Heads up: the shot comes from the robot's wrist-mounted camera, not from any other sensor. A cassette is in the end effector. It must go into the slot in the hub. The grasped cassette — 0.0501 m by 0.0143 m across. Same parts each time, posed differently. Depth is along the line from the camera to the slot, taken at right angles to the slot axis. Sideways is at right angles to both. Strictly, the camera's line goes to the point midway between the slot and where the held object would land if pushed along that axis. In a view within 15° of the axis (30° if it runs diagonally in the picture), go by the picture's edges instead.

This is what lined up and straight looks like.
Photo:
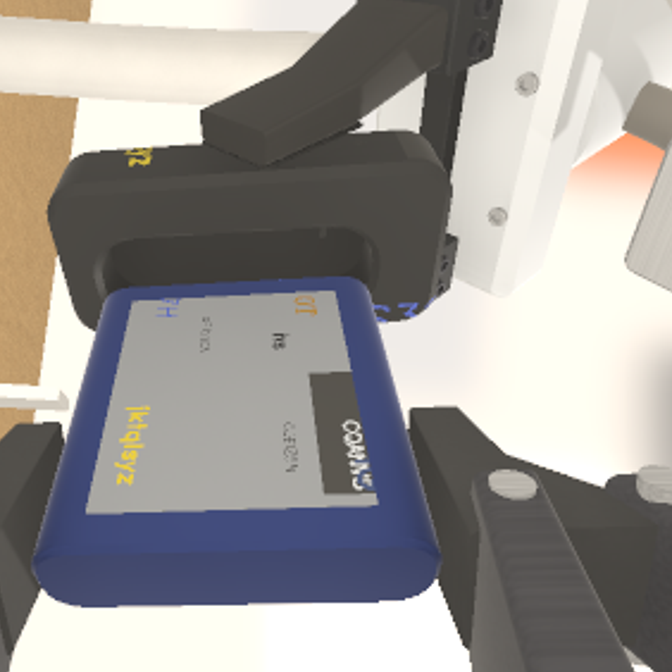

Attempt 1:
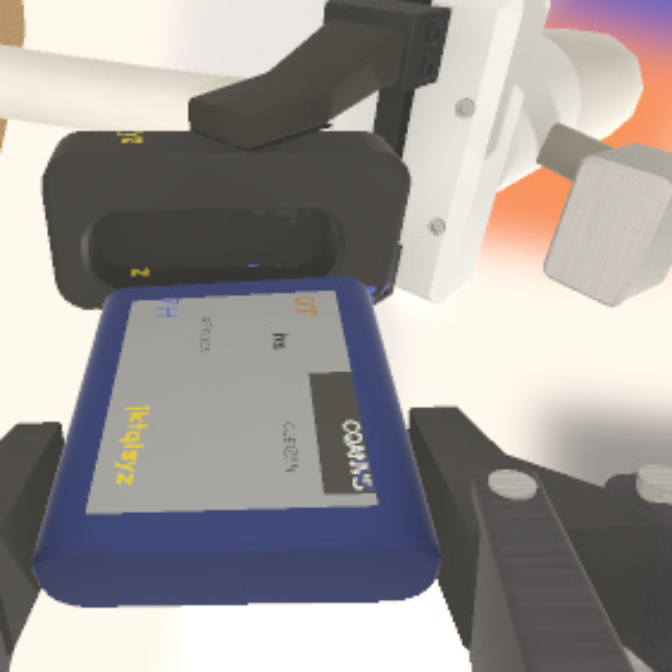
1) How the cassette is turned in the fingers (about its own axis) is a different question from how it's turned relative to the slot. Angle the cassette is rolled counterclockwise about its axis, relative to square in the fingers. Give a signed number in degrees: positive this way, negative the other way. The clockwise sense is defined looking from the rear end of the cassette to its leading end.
0
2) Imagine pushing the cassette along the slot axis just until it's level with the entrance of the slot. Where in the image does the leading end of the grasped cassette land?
(227, 254)
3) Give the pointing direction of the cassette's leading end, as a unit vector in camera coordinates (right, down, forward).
[0.02, -0.63, 0.78]

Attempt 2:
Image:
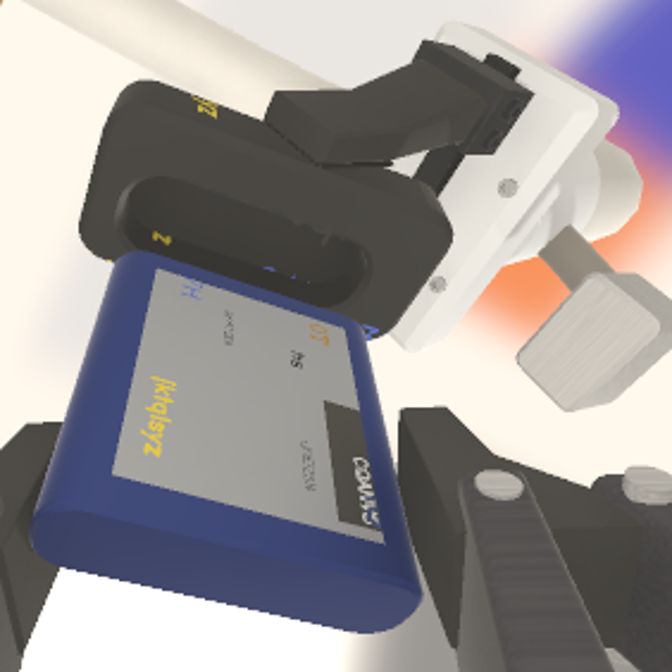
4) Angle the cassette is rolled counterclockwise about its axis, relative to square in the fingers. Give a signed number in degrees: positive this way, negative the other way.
-25
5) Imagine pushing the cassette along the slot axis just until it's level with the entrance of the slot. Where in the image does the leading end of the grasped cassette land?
(240, 251)
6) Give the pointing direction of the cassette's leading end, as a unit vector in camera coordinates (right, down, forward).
[0.04, -0.62, 0.79]

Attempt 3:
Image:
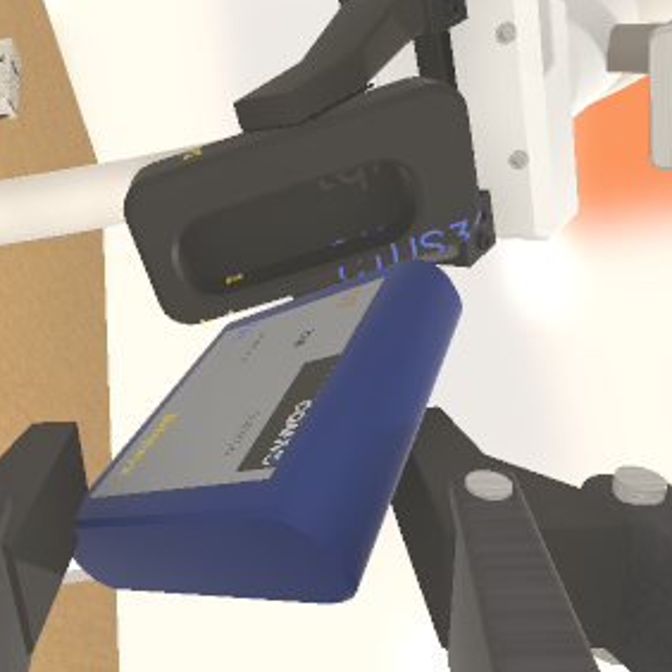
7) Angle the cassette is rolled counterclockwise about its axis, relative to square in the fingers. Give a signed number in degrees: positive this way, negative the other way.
33
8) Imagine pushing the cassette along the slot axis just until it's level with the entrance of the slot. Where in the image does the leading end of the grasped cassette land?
(301, 263)
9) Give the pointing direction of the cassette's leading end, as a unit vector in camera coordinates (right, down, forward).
[0.47, -0.55, 0.69]

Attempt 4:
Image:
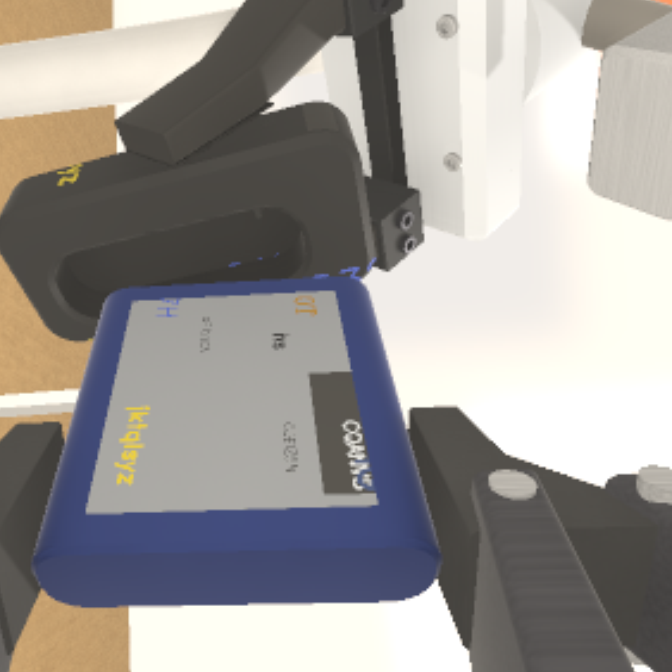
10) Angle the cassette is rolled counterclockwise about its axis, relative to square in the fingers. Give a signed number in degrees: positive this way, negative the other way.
0
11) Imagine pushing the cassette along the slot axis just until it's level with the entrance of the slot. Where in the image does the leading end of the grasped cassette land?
(235, 258)
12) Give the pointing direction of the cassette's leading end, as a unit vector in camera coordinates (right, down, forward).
[0.02, -0.63, 0.78]

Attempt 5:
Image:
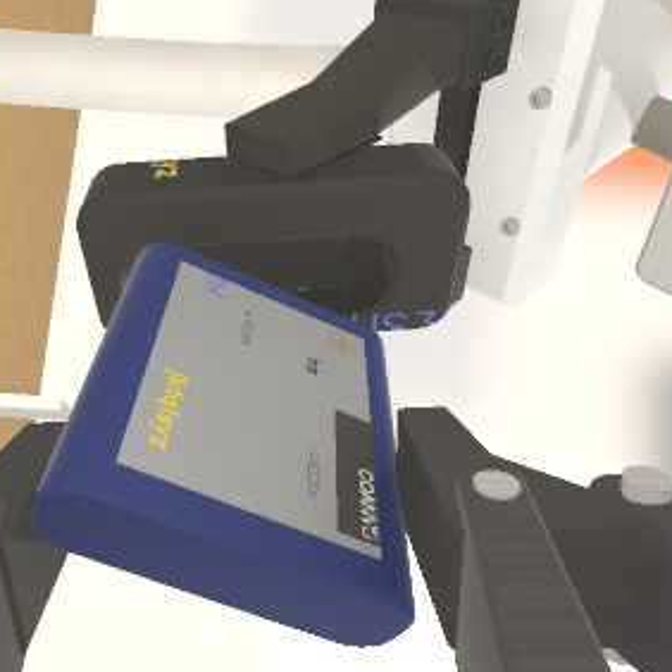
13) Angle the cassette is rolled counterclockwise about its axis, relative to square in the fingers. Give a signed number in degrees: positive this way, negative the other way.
-28
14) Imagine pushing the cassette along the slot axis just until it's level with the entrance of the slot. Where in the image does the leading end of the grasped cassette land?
(258, 274)
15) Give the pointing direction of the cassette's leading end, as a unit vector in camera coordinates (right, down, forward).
[0.13, -0.62, 0.78]
